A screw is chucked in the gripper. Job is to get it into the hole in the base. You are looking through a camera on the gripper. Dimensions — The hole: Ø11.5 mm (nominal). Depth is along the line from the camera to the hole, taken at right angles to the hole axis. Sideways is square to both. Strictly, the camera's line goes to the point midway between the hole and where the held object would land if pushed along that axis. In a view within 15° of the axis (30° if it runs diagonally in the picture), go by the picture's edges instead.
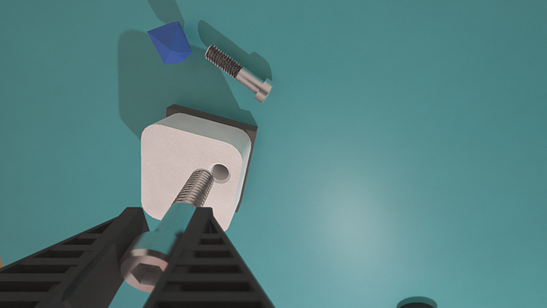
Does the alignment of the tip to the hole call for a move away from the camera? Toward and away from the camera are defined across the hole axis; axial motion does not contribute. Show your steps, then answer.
Tip at (203, 178), hole at (219, 173)
Gap along the axis ≈ 40.1 mm
Pushed straight in, it lands at (229, 144)
Its miss has a component of 29.5 px toward the camera
Scale that way ≈ 1.43 px/mm
Offset = 29.5 / 1.43 = 20.6 mm
Answer: Yes

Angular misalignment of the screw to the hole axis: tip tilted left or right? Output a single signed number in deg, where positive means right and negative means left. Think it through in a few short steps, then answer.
Tip at (203, 178)
30 mm back along its center line: (174, 229)
If it were straight, that would be at (165, 227)
The difference has a component of 9.2 px right
At about 3.37 px/mm, that's 9.2 / 3.37 = 2.7 mm
Its rear end leans asin(2.7 / 30) = 5° that way, so its tip points left
Answer: -5
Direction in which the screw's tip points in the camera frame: [0.00, -0.43, 0.90]
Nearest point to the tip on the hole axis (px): (191, 214)
